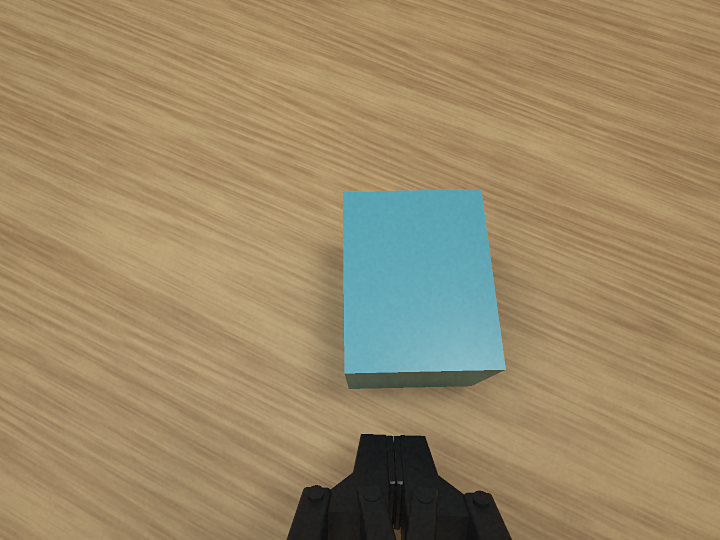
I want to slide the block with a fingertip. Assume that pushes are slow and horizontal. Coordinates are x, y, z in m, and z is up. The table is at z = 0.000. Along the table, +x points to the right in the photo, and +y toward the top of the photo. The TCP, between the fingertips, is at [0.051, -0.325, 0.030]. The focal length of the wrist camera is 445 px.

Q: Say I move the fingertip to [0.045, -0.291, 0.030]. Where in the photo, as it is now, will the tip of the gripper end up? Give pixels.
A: [374, 355]

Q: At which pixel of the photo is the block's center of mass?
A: [411, 295]

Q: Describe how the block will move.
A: It slides, and turns clockwise by about 10° (seen from above).
